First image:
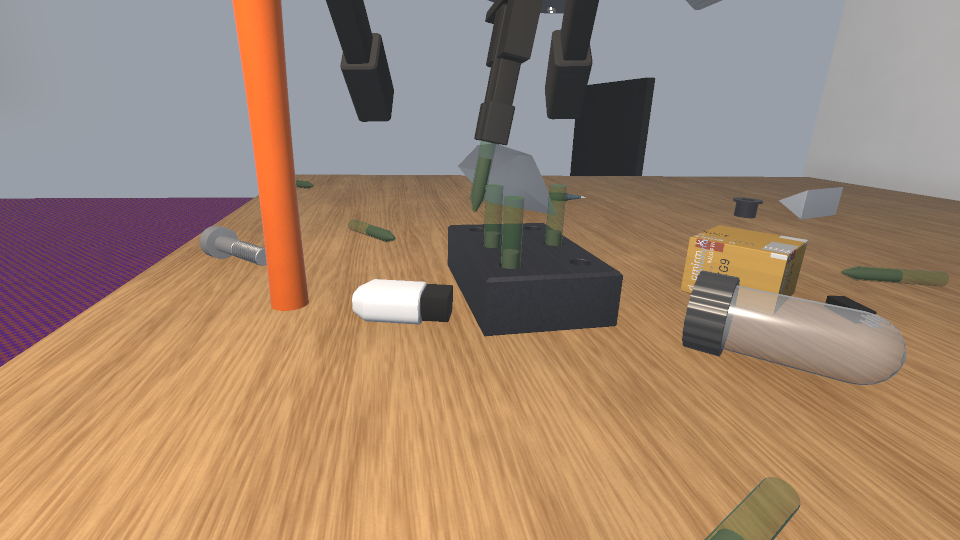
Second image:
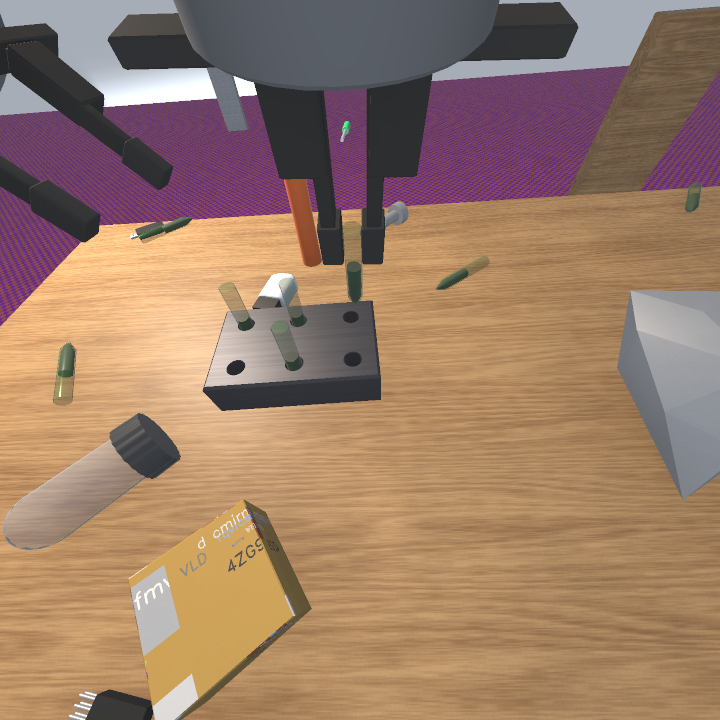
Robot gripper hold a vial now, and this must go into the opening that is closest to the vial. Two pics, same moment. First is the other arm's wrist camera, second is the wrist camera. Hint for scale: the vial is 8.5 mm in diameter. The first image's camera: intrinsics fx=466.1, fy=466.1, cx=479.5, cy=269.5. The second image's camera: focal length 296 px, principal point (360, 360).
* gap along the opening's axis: 9 mm
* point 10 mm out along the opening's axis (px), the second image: (349, 304)
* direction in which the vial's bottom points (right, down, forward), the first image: [-0.20, 0.95, 0.25]
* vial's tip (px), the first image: (474, 212)
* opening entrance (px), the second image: (351, 316)
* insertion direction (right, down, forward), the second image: [0.06, 0.59, 0.80]
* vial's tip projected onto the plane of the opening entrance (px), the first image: (474, 228)
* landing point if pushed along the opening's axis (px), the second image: (356, 314)
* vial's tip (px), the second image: (355, 303)
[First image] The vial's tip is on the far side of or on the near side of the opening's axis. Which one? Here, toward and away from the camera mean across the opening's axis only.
far side
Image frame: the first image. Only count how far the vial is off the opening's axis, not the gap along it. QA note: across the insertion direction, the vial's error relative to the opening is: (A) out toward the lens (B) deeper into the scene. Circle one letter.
B
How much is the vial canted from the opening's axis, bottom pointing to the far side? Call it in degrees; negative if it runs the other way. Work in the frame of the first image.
-3.9
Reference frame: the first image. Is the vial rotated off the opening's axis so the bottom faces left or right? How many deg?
9.9 deg left
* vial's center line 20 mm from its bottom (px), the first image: (481, 176)
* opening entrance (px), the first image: (478, 229)
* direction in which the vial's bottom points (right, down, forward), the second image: [0.02, 0.44, 0.90]
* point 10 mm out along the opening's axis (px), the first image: (478, 212)
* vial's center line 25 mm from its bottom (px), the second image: (354, 273)
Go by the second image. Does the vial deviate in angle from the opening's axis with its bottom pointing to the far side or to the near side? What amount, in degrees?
10.6 deg to the far side
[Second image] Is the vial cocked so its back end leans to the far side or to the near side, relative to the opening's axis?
near side
